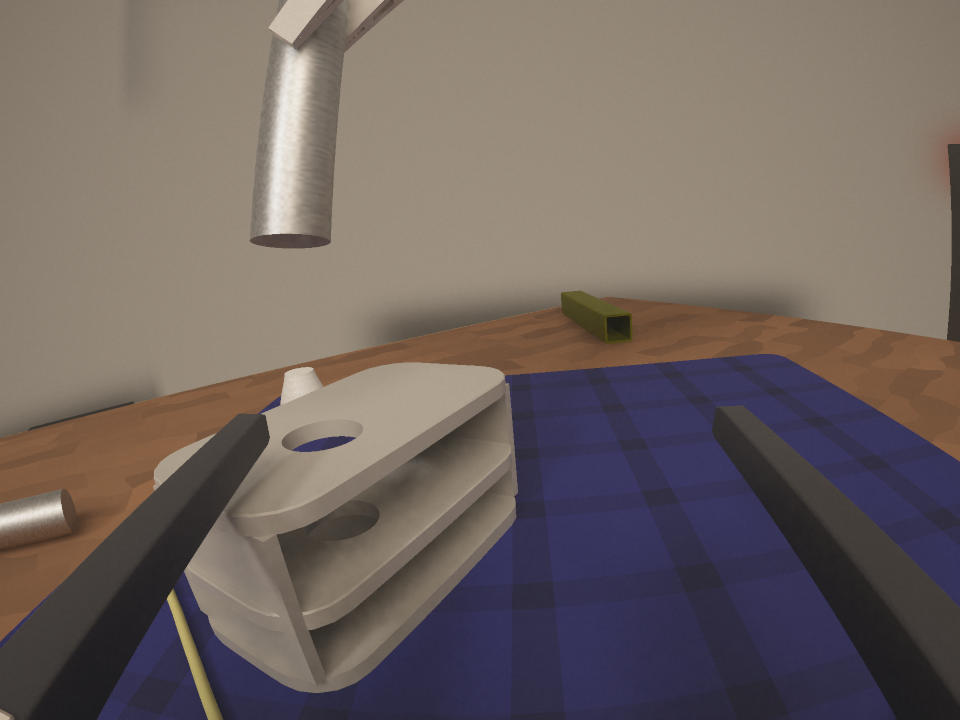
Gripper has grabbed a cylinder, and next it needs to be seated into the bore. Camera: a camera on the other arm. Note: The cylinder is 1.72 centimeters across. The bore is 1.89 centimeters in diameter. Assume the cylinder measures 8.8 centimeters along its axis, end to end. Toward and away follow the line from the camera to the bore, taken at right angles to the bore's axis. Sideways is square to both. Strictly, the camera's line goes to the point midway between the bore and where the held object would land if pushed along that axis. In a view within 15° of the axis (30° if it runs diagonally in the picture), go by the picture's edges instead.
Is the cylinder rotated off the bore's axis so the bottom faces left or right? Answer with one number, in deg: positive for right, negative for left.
-10
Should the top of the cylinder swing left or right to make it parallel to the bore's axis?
left
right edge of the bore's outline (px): [362, 426]
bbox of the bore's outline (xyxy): [281, 419, 363, 451]
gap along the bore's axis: 43 mm
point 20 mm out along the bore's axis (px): [306, 347]
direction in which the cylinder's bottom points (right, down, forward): [-0.01, 1.00, 0.04]
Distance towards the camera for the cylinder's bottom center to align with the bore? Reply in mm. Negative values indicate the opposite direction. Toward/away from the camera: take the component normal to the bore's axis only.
0
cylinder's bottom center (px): [290, 241]
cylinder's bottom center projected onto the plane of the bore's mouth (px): [322, 434]
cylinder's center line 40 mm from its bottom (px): [304, 70]
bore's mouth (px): [322, 434]
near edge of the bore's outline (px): [325, 449]
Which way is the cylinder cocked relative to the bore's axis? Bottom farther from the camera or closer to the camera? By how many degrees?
closer, 10°
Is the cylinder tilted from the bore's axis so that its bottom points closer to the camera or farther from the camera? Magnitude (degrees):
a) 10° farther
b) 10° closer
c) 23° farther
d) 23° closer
b
